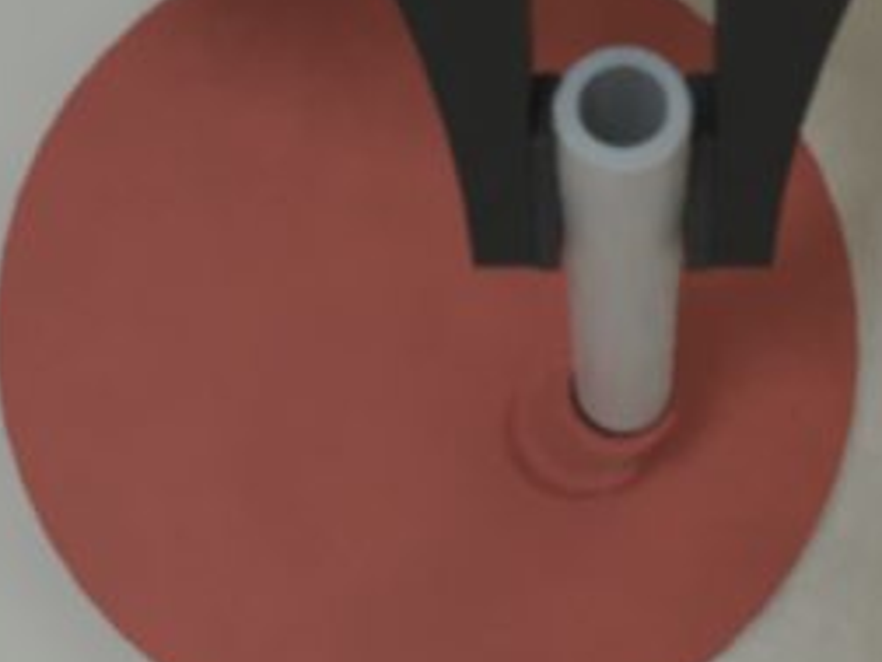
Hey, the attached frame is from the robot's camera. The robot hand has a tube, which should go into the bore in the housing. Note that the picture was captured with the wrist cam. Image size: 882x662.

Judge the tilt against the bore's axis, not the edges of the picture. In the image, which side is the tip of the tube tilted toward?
Right

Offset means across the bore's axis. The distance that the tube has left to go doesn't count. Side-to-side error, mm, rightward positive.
-1 mm

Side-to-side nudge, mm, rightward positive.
1 mm

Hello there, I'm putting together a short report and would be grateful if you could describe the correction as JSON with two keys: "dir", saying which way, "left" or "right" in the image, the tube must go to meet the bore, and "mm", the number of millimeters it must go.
{"dir": "right", "mm": 1}

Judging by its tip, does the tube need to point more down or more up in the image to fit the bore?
up
